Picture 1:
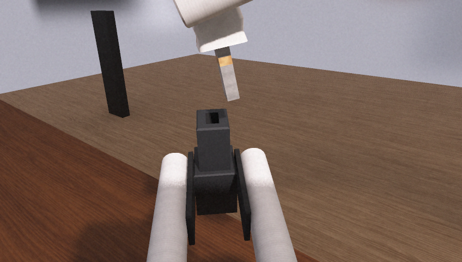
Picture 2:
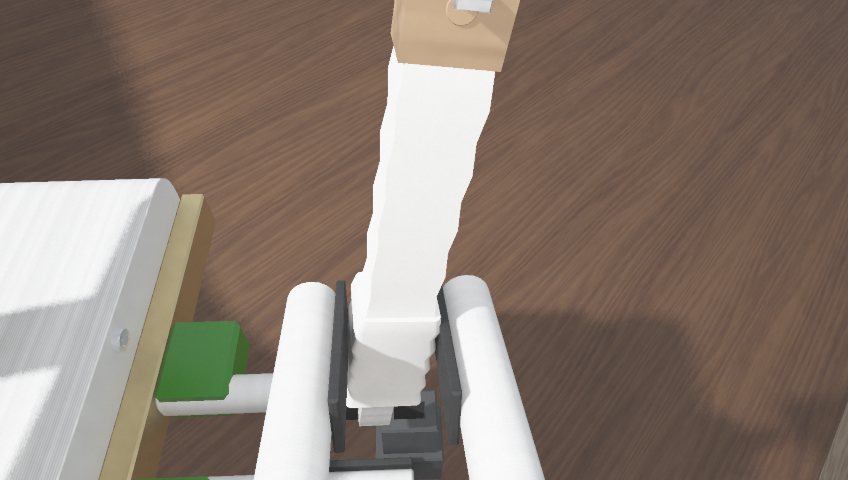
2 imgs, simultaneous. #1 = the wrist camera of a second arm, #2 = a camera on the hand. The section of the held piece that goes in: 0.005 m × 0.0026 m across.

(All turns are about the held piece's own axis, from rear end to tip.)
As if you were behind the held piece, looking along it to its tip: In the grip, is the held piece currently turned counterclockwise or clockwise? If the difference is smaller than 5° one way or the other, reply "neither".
neither
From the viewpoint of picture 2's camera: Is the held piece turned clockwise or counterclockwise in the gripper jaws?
Counterclockwise
